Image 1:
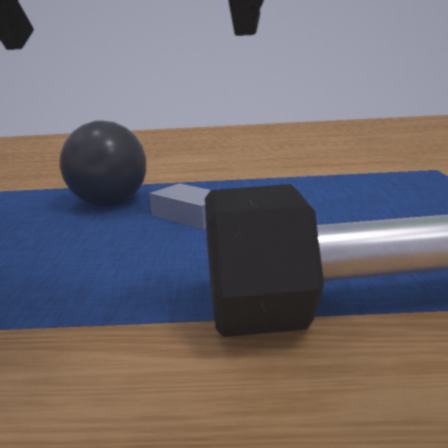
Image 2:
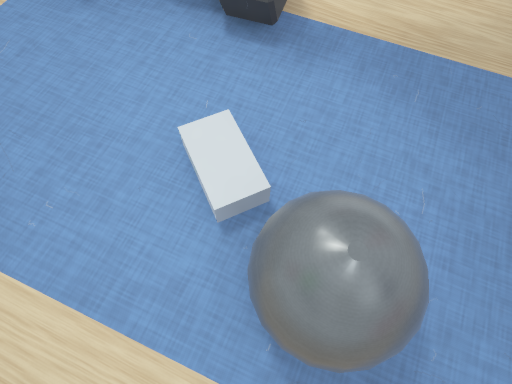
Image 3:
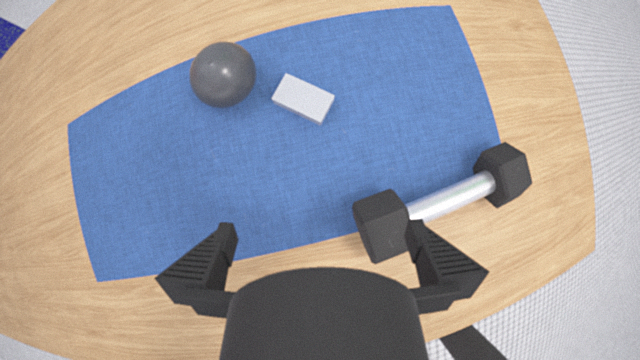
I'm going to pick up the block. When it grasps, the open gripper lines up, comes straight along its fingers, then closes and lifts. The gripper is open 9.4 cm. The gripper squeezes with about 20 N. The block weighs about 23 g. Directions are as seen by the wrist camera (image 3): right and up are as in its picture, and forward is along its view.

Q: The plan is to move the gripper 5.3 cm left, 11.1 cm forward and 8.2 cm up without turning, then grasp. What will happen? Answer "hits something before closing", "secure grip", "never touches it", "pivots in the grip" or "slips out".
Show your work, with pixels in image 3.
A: Open fingertips: [221, 126] and [314, 122]
Their height above the table: 0.8 cm
Way in: a finger hits the block at [320, 122].
Answer: hits something before closing

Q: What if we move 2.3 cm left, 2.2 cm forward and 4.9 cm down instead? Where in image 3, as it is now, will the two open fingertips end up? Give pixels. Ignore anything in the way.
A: [219, 292] and [357, 294]

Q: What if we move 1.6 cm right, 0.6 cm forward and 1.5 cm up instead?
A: [266, 204] and [429, 200]

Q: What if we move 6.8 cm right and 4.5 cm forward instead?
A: [351, 220] and [468, 214]

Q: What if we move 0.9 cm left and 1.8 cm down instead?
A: [222, 260] and [388, 259]
